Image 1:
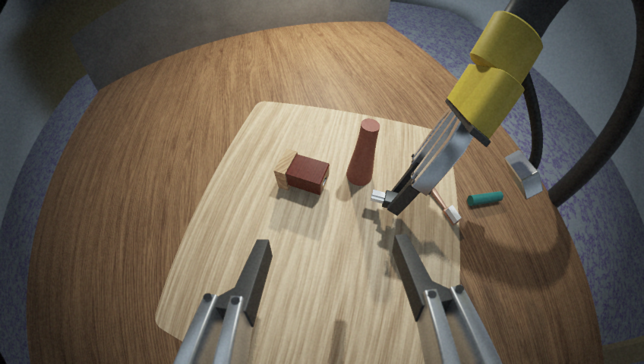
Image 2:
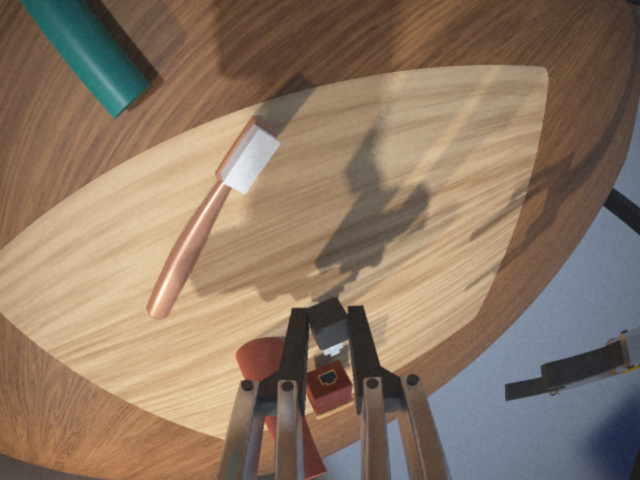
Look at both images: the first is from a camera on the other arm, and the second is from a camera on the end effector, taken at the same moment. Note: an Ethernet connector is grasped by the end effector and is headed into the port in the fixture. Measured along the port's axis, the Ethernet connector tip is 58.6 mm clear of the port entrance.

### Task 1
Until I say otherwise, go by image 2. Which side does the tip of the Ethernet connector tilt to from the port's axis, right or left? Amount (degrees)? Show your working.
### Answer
Tip at [331, 347]
30 mm back along its center line: [327, 321]
If it were straight, that would be at [330, 320]
The difference has a component of 2.6 px left
At about 1.97 px/mm, that's 2.6 / 1.97 = 1.3 mm
Its back end leans asin(1.3 / 30) = 2° that way, so its tip points right
Answer: right, 2°
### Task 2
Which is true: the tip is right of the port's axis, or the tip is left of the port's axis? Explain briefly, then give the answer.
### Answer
Tip at [331, 347], port at [328, 377]
Gap along the axis ≈ 58.6 mm
Pushed straight in, it lands at [333, 381]
Its miss has a component of 4.9 px right
Scale that way ≈ 1.29 px/mm
Offset = 4.9 / 1.29 = 3.8 mm
Answer: right
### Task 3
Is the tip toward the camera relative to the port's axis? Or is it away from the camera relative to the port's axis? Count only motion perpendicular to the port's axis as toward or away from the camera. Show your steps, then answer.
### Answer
Image 2: tip at [331, 347], port at [328, 377]
Image 1: tip at [371, 195], port at [324, 181]
Let g be the gap along the axis, d the offset away from image 2's camera, and s the offset to the right in image 2
s ≈ 3.8 mm
In image 2 it looks 17.8 mm out along the axis: 0.37 g + 0.93 d - 0.02 s = 17.8
In image 1 it looks 56.7 mm out along the axis: 0.98 g + 0.11 d - 0.14 s = 56.7
Solving: g = 58.9 mm, d = -4.2 mm
Answer: toward
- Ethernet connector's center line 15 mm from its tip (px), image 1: [384, 198]
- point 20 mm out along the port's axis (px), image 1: [340, 186]
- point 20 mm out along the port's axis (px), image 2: [327, 367]
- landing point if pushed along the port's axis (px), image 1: [324, 180]
